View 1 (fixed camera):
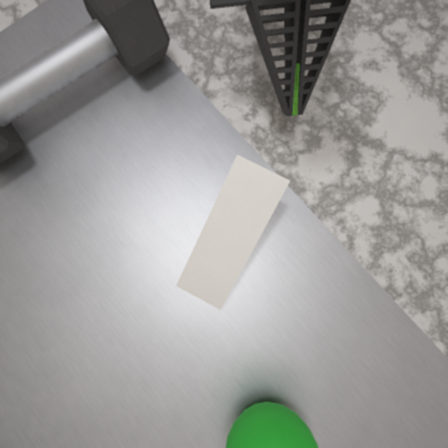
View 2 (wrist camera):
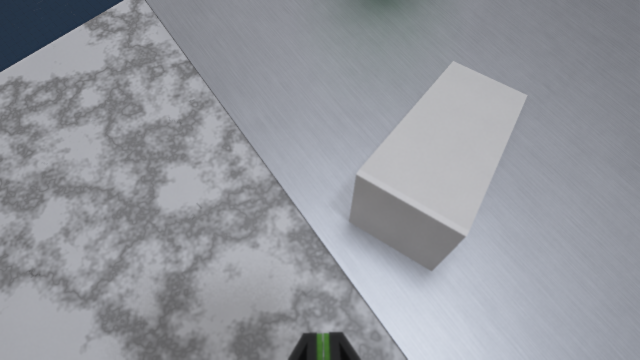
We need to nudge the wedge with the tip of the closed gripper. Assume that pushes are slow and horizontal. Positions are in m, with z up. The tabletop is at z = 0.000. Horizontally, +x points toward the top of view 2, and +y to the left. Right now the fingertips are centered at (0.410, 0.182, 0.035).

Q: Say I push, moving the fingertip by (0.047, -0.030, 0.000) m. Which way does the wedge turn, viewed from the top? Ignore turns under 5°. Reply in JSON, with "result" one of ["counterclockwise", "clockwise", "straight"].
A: {"result": "straight"}
